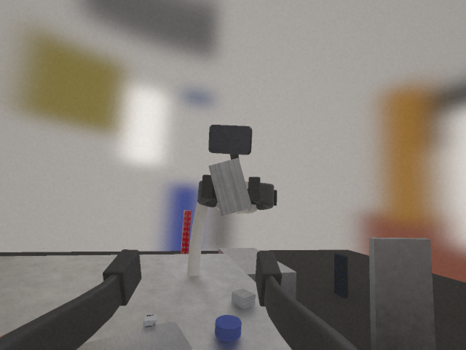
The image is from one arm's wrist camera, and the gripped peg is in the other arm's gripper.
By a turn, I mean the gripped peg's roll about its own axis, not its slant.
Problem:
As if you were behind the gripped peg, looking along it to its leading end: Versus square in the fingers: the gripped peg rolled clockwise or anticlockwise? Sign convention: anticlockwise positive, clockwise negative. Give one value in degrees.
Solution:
-18

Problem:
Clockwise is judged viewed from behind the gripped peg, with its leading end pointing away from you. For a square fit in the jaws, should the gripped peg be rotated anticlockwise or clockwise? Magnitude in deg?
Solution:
anticlockwise, 18 degrees

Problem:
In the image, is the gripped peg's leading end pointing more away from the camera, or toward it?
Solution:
toward

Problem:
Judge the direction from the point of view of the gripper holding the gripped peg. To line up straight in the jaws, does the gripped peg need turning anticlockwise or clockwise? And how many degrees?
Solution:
anticlockwise, 18 degrees

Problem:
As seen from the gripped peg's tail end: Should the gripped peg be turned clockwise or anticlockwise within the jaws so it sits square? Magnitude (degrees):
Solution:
anticlockwise, 18 degrees
